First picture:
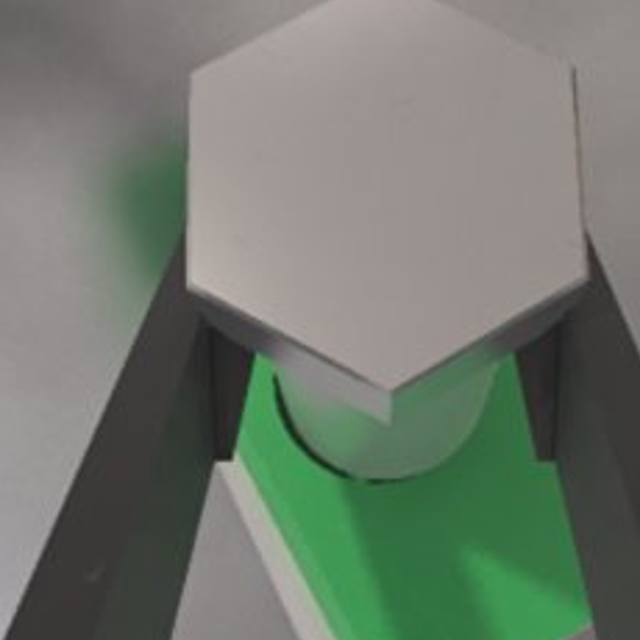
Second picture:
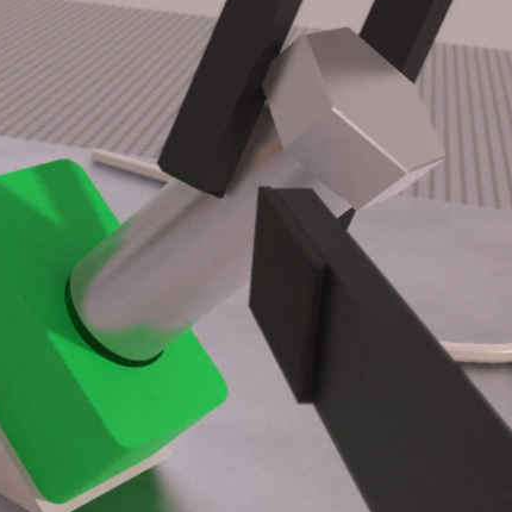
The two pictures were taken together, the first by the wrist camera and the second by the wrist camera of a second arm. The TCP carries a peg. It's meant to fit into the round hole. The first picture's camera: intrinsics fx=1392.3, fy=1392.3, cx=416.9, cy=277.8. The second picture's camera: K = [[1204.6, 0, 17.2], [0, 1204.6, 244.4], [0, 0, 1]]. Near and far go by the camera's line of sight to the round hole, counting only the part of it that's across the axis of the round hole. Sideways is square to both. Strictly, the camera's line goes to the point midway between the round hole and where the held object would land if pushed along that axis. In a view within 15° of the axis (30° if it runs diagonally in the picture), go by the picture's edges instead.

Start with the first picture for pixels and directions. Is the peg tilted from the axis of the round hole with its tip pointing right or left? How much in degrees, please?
5.2° right
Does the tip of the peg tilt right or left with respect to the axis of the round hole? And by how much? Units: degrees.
5.2° right
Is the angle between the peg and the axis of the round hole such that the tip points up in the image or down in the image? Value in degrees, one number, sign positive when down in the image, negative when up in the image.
-1.4
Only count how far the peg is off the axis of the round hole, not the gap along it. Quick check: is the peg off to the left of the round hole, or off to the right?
It's off to the right.
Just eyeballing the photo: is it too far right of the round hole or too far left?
It's too far right.
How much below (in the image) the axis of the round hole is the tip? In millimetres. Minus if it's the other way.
0.0
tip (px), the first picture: (385, 378)
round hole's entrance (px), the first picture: (376, 381)
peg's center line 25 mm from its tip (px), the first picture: (385, 338)
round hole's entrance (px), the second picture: (116, 313)
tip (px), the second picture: (118, 307)
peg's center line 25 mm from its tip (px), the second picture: (182, 254)
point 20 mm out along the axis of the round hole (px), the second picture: (161, 272)
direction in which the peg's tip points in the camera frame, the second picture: [-0.56, 0.54, 0.63]
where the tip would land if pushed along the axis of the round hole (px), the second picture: (113, 312)
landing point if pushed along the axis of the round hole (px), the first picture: (383, 382)
